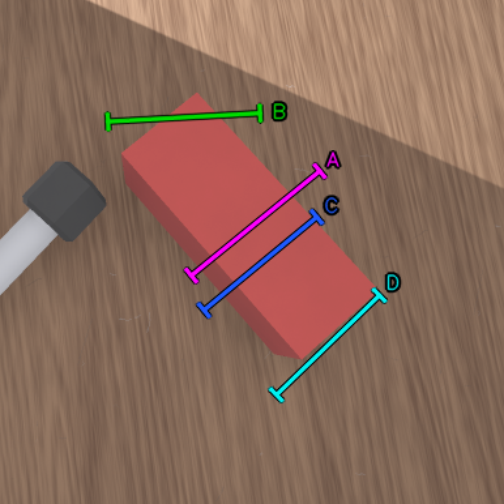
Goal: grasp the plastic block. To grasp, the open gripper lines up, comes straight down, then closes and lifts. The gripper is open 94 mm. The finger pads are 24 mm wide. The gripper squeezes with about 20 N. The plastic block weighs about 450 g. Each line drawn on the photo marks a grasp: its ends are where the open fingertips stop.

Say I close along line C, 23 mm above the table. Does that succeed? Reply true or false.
true
